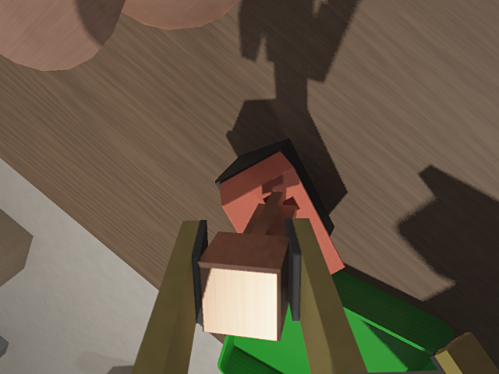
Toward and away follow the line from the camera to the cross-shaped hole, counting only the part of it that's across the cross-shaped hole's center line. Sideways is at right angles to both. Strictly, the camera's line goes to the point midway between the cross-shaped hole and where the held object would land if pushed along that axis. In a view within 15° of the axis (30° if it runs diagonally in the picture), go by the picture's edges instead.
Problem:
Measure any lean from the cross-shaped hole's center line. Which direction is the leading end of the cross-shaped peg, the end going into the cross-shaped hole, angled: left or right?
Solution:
right
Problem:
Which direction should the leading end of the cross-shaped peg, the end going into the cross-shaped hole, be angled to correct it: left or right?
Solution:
left
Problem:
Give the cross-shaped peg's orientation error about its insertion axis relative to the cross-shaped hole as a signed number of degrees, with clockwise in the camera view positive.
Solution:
27°
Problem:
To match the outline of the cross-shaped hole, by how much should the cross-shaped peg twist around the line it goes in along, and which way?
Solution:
Anticlockwise, 27°.
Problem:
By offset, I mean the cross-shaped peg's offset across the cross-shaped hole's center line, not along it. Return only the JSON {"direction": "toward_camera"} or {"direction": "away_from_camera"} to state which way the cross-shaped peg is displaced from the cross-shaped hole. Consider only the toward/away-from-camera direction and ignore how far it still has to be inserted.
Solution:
{"direction": "toward_camera"}
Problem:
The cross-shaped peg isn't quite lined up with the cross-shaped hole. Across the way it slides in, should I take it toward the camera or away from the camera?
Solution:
away
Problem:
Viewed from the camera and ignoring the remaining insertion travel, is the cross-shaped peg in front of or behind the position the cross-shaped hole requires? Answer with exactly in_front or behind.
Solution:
in_front
